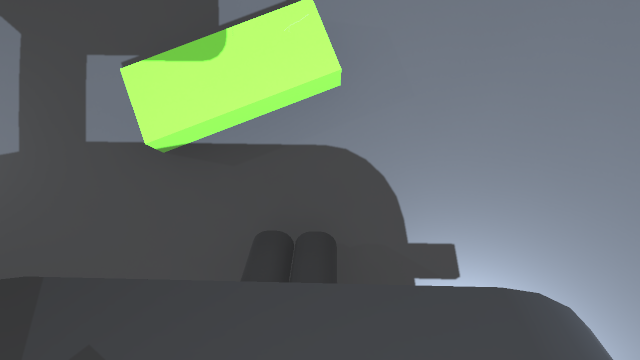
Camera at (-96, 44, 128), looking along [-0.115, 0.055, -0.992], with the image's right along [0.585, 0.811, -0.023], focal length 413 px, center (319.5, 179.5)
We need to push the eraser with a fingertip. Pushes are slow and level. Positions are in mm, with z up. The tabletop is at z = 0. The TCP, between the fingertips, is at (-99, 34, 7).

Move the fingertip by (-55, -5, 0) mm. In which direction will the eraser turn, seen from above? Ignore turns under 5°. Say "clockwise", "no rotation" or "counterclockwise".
clockwise
